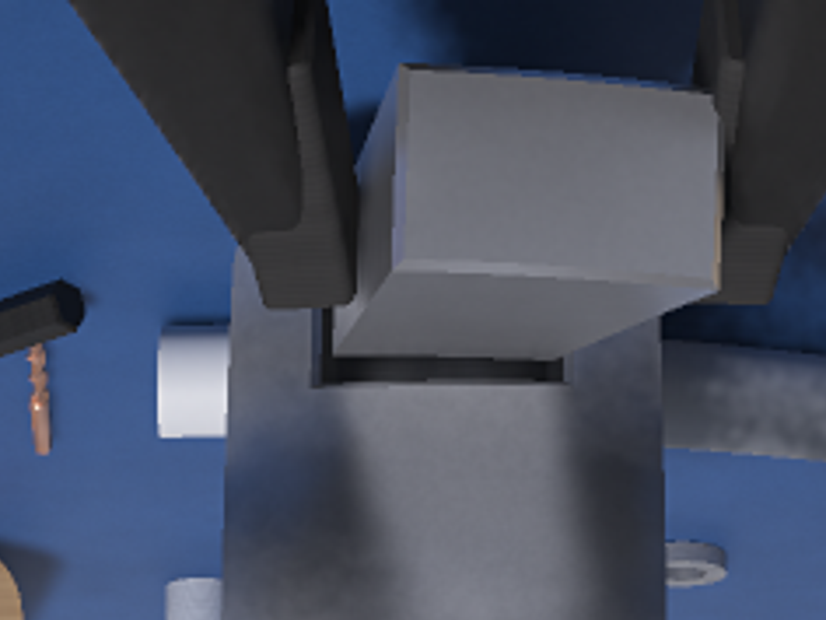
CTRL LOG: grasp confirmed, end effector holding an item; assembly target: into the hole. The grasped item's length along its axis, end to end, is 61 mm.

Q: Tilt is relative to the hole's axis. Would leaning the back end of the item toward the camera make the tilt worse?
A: Yes
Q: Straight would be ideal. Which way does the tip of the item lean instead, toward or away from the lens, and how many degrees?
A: Away from the lens, 19°
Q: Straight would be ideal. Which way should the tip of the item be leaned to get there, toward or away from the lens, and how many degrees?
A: Toward the lens, 19°
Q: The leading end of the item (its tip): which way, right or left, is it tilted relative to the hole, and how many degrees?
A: Left, 8°
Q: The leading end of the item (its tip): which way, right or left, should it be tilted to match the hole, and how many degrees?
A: Right, 8°
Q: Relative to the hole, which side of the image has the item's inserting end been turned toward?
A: Left
